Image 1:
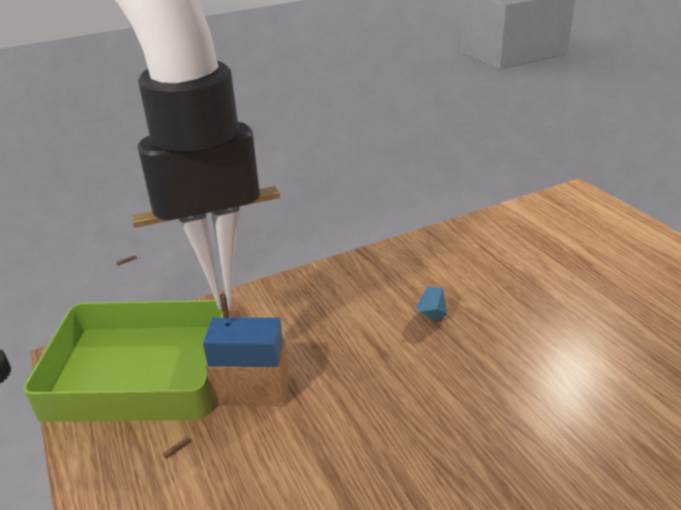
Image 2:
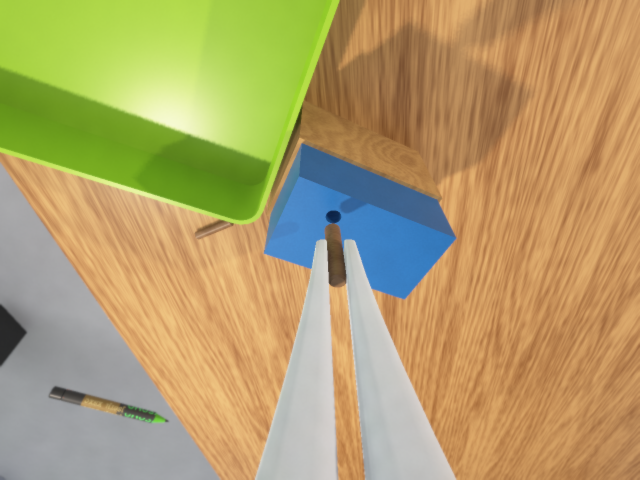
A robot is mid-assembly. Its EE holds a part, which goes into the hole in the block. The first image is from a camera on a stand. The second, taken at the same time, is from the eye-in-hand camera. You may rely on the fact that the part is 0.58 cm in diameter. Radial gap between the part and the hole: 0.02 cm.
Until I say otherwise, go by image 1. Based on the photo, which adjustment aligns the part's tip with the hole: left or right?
right

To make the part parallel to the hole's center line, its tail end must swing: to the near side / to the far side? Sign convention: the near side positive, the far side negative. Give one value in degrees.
-1

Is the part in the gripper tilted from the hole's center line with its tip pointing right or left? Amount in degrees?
2 deg left

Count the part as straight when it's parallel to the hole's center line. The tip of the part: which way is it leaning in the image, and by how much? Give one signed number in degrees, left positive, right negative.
2°

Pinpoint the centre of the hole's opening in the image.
(228, 324)

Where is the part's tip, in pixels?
(226, 317)

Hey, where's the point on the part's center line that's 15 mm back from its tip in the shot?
(224, 305)

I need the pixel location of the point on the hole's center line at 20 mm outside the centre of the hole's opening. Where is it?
(225, 308)

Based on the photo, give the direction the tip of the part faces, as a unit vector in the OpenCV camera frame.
[0.01, 0.83, 0.56]

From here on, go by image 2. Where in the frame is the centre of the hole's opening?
(333, 216)

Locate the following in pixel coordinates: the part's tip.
(332, 228)

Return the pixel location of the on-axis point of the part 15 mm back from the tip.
(335, 255)

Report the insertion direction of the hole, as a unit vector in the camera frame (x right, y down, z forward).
[-0.01, -0.61, 0.79]

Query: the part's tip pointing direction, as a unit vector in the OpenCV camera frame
[-0.04, -0.62, 0.78]

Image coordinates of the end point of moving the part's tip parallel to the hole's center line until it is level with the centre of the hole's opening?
(331, 215)

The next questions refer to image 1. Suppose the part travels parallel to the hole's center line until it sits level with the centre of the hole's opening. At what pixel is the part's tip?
(227, 324)

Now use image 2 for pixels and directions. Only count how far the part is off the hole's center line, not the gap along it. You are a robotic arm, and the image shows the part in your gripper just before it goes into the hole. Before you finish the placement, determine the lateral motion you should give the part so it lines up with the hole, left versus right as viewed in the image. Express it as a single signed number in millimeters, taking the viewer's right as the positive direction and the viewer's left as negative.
+0.8 mm

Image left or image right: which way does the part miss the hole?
Image left
